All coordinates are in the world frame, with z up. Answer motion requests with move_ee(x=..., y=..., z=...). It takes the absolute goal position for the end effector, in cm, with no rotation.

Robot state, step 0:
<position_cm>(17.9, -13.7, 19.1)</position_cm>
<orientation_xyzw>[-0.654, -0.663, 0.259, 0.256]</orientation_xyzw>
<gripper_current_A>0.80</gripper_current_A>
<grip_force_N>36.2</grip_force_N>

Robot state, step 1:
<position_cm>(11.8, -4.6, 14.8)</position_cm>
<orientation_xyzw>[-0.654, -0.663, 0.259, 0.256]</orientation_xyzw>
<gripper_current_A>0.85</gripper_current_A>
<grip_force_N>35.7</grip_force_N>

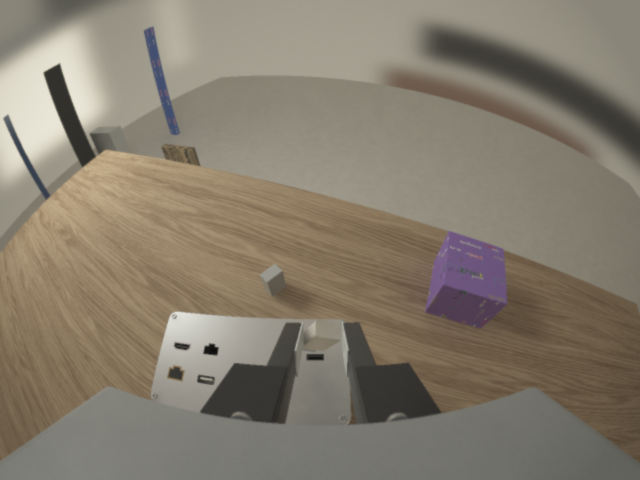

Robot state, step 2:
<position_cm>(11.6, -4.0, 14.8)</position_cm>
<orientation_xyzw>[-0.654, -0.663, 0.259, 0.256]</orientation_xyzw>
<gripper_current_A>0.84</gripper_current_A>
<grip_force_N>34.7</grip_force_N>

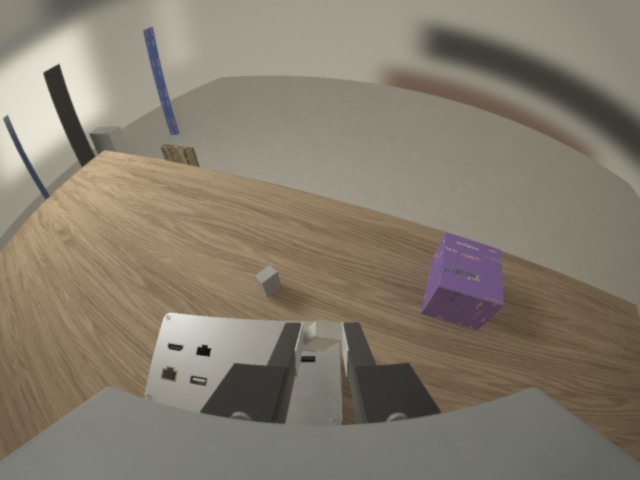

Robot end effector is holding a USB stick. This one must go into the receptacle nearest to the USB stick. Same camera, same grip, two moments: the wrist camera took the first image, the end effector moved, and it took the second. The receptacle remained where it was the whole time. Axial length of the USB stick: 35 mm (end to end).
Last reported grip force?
34.7 N

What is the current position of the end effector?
(11.6, -4.0, 14.8)

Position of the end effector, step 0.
(17.9, -13.7, 19.1)
